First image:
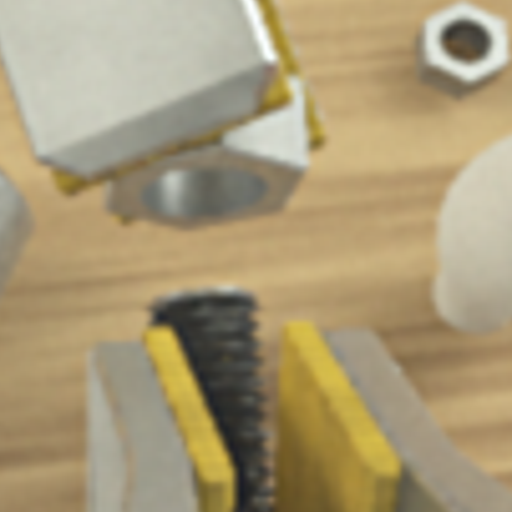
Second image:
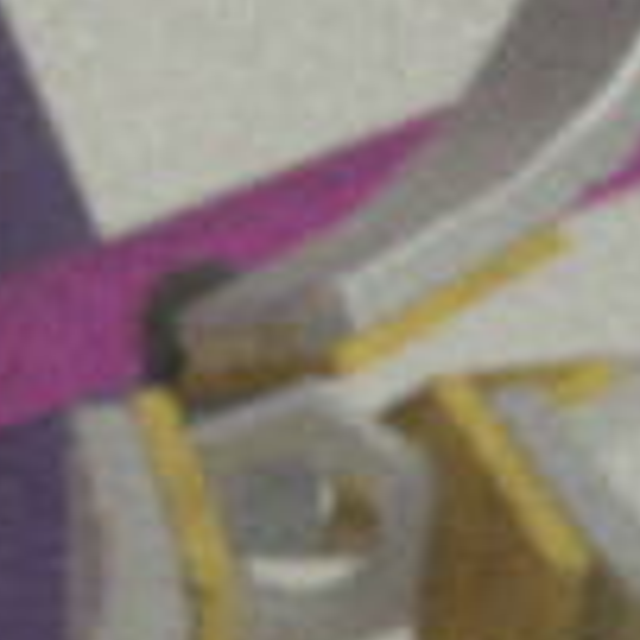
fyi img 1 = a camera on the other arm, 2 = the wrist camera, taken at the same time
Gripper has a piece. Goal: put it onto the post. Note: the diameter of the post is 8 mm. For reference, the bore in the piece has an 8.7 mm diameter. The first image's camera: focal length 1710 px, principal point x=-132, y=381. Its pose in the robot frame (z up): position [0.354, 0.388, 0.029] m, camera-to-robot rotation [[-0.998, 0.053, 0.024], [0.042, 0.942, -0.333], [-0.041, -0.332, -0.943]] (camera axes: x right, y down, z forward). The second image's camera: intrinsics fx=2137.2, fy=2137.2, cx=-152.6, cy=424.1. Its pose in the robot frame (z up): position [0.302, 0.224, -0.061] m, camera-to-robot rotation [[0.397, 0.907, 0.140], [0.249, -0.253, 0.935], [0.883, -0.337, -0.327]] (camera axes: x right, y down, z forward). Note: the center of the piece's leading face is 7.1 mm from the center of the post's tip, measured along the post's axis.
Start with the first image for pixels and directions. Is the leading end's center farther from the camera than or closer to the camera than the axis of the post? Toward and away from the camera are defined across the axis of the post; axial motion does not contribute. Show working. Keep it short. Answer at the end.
The first image: leading end at x=203, y=193, post at x=201, y=298
The second image: leading end at x=298, y=509, post at x=262, y=497
Let g be the gap along the axis, d the offset away from the first image's camera, and s the offset to the right in the first image
s ≈ 0.7 mm
In the first image it looks 7.3 mm out along the axis: 0.98 g - 0.22 d = 7.3
In the second image it looks 1.7 mm across the axis (right is positive): -0.99 d + 0.11 s = 1.7
Solving: g = 7.1 mm, d = -1.6 mm
Final answer: closer
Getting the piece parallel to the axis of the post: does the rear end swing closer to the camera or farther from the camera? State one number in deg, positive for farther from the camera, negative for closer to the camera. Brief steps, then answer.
Leading end at x=203, y=193
10 mm back along its center line: x=195, y=63
If it were straight, that would be at x=191, y=57
The difference has a component of 5.8 px farther from the camera
At about 4.98 px/mm, that's 5.8 / 4.98 = 1.2 mm
Its rear end leans asin(1.2 / 10) = 7° that way, so its leading end points closer to the camera
Final answer: -7
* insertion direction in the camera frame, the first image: [0.05, 0.98, -0.18]
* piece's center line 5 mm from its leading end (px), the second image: x=295, y=531
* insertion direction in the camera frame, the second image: [0.11, -0.20, 0.97]
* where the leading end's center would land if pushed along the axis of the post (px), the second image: x=286, y=479
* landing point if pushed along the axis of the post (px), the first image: x=212, y=292
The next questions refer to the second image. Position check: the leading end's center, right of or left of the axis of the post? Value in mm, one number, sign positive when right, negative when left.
1.4
